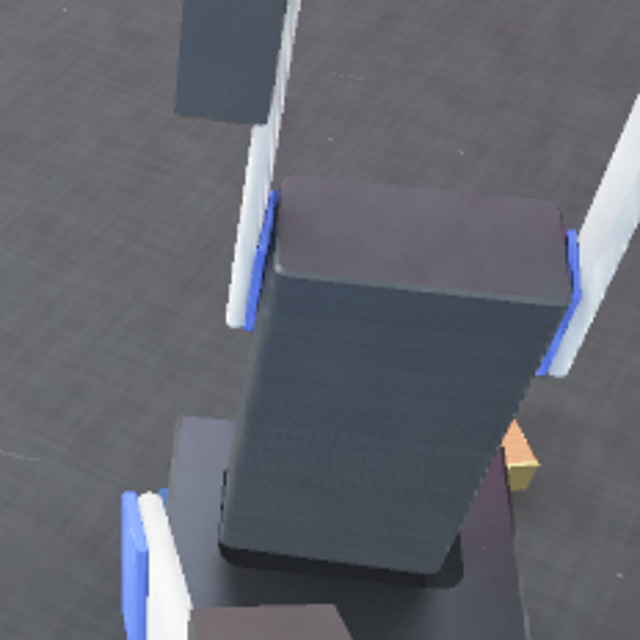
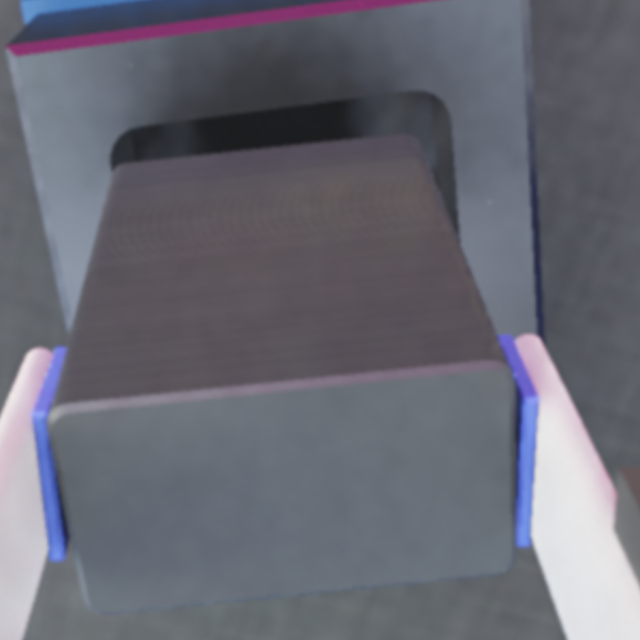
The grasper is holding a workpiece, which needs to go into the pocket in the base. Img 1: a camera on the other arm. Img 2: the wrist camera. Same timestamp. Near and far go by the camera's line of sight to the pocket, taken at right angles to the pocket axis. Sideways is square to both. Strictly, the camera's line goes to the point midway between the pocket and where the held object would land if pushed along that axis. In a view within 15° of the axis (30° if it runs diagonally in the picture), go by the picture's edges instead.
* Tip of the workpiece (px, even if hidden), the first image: x=329, y=514
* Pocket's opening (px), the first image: x=339, y=521
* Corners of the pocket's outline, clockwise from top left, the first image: x=224, y=457, x=454, y=480, x=465, y=591, x=216, y=564
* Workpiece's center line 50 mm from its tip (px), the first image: x=384, y=347
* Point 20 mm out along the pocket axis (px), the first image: x=357, y=459
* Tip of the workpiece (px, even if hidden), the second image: x=272, y=228
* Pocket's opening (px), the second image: x=288, y=209
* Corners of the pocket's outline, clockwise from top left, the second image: x=103, y=131, x=449, y=85, x=463, y=284, x=140, y=324
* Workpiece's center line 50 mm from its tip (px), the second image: x=282, y=381
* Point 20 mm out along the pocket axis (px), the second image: x=291, y=252
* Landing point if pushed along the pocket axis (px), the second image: x=272, y=221
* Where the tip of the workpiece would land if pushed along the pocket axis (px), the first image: x=326, y=525
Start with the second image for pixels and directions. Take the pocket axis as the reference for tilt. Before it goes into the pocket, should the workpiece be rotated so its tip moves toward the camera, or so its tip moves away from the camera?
It should be rotated so its tip moves away from the camera.
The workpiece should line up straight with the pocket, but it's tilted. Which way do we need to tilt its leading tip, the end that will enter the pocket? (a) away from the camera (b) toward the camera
a
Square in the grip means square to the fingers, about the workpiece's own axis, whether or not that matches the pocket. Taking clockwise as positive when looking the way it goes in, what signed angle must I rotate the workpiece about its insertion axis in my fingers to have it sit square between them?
4°
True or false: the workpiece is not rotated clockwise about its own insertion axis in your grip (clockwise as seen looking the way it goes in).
True
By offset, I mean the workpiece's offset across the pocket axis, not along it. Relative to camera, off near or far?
Far
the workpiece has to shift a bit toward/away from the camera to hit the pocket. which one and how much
toward, 1.7 mm
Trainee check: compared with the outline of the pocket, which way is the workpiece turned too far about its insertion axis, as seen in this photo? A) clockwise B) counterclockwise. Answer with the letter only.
A
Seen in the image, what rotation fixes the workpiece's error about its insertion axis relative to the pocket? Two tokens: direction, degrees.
anticlockwise 2
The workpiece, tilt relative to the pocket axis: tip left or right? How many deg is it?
Left, 1 deg
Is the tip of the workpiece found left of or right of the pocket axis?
Left
